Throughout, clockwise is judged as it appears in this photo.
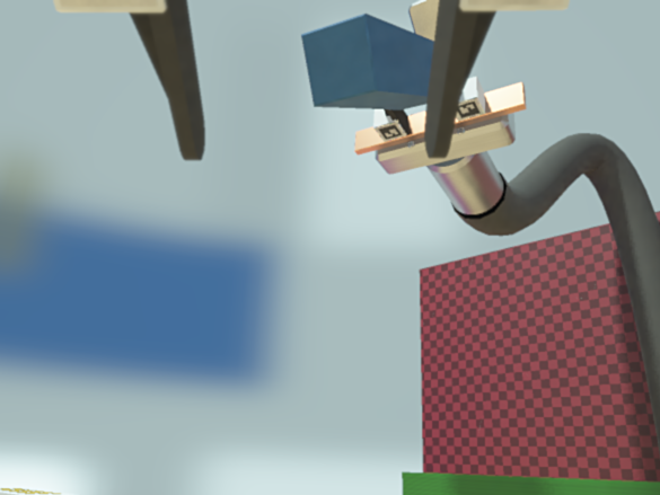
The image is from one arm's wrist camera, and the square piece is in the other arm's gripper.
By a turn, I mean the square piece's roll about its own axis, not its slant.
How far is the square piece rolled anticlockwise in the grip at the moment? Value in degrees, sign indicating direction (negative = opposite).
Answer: -4
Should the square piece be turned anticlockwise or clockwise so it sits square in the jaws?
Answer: Anticlockwise
